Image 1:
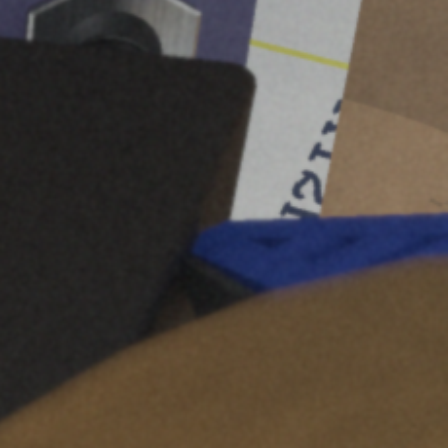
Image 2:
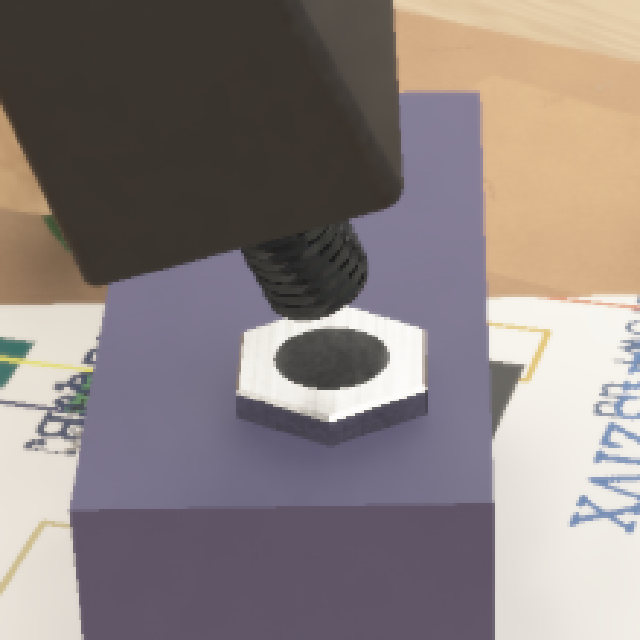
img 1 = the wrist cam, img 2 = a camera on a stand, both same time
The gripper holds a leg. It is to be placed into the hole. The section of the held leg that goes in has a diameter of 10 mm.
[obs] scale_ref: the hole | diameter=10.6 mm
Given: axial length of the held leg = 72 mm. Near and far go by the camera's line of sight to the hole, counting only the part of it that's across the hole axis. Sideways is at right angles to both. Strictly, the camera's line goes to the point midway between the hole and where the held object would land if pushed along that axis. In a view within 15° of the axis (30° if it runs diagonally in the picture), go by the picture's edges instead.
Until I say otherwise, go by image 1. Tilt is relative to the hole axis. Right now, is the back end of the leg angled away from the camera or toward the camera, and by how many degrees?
Away from the camera, 4 degrees
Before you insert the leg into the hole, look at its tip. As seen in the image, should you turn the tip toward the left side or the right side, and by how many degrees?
The left side, 22 degrees
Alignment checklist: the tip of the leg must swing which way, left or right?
left
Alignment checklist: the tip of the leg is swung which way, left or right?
right
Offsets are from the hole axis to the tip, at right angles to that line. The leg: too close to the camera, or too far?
Too close
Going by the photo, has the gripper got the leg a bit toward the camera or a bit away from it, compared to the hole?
A bit toward the camera, 1 mm.
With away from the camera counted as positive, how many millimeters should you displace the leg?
1 mm
